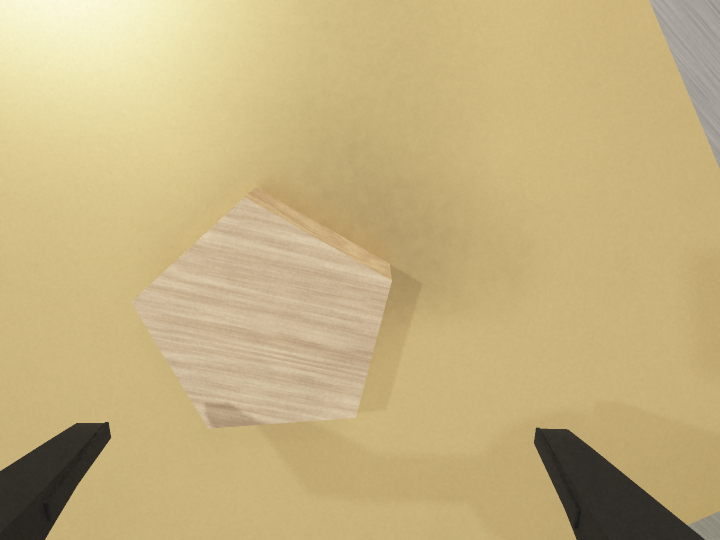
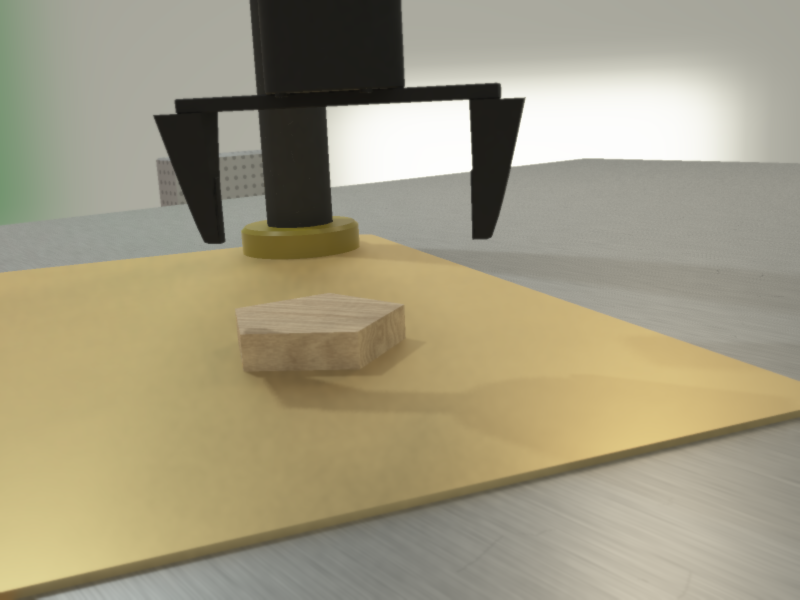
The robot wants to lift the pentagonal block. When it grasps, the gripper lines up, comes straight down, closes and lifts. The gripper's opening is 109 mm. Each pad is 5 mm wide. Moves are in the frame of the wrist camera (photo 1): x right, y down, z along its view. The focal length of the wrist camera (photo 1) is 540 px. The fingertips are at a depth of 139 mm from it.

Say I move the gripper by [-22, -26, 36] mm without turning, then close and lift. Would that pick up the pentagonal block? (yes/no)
yes

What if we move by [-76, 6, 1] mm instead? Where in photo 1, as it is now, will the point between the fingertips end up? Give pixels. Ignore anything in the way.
[29, 454]
